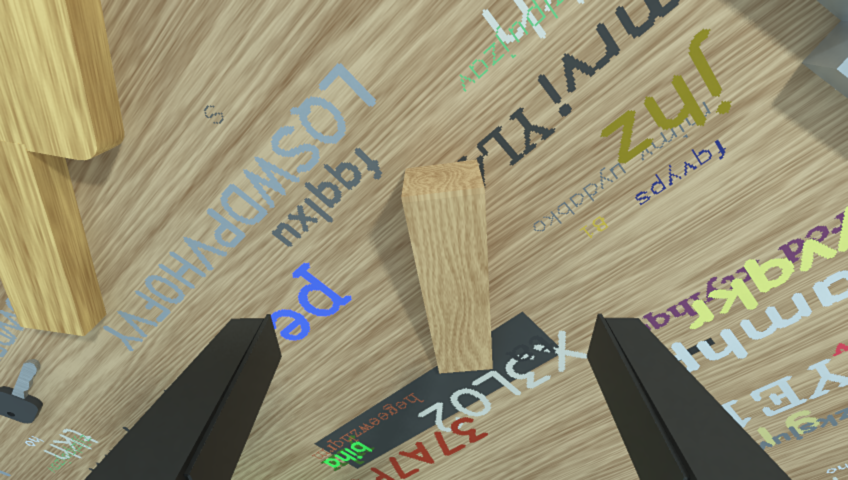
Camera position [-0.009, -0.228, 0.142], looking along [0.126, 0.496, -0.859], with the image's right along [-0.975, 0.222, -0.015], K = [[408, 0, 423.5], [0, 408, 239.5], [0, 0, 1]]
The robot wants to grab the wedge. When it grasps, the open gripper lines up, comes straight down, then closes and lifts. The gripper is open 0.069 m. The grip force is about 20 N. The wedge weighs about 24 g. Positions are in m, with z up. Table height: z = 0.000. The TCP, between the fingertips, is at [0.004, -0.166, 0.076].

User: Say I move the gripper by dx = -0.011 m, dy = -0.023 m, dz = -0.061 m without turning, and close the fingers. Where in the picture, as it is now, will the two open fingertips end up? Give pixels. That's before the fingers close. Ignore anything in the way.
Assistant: [341, 141] and [559, 139]

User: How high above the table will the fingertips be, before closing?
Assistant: 0.015 m

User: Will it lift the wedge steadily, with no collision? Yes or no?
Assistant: No

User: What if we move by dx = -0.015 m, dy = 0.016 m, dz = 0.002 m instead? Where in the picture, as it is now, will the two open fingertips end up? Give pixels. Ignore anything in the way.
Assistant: [362, 382] and [664, 382]

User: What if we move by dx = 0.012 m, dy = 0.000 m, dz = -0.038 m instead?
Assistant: [280, 252] and [506, 251]
